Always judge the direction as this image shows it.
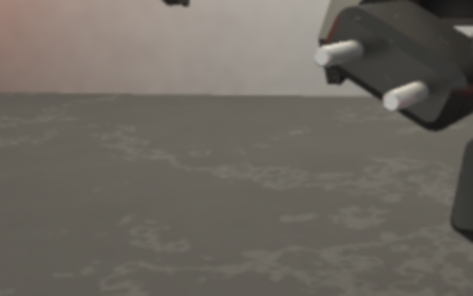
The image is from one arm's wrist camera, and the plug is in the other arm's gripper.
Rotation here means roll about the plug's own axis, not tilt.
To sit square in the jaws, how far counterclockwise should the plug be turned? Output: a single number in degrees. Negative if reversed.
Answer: 31
